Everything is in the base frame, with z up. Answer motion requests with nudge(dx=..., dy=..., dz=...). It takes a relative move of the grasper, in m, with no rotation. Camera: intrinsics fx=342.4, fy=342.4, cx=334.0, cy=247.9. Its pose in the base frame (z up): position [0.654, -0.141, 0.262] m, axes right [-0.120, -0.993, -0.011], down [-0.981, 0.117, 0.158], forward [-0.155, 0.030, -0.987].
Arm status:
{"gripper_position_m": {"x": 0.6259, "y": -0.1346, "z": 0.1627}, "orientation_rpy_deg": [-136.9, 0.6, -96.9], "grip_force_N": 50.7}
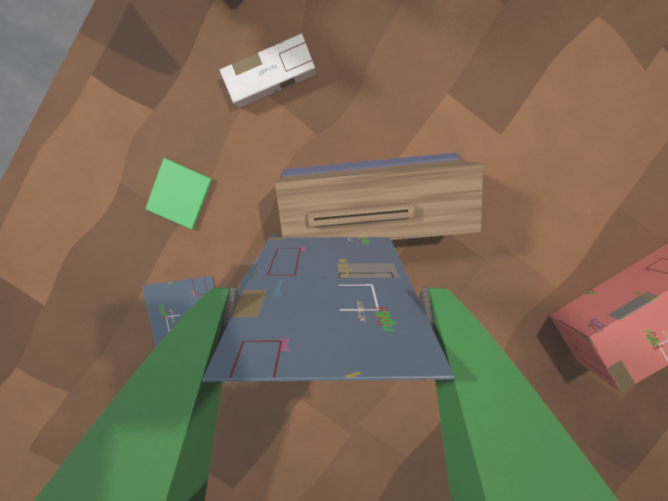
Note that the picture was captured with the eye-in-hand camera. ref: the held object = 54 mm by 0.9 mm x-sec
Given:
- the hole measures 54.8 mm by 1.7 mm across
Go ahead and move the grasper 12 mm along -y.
nudge(dx=0.0000, dy=-0.0120, dz=0.0000)

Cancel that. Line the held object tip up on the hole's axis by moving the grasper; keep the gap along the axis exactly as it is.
nudge(dx=-0.0012, dy=-0.0177, dz=-0.0001)

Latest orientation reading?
[-136.9, 0.6, -96.9]
